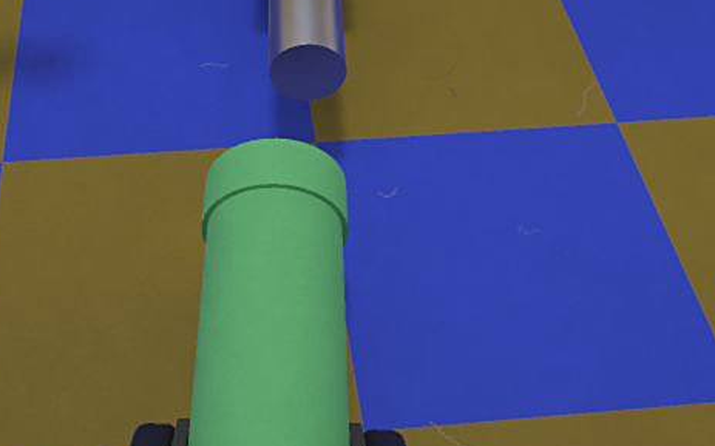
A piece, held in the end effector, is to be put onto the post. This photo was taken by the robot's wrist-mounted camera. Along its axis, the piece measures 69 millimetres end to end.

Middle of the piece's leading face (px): (275, 185)
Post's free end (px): (307, 73)
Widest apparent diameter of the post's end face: 77 px
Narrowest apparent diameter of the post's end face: 56 px
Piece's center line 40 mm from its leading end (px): (269, 441)
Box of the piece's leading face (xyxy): [206, 137, 345, 230]
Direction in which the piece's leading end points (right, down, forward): [0.02, -0.70, 0.71]
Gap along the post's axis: 26 mm
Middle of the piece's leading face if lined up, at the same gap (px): (313, 194)
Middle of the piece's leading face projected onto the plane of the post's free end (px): (274, 64)

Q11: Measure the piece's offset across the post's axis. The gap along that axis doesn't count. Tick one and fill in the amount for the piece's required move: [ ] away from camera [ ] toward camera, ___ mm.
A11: Away from camera, 2 mm

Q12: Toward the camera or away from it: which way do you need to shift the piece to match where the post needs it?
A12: Away

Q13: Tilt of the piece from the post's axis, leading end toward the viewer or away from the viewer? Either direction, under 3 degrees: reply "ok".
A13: ok

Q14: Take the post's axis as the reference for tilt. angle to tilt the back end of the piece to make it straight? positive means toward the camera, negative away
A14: -2°

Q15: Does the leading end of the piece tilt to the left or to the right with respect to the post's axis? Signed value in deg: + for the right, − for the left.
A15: 1
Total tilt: 2 degrees
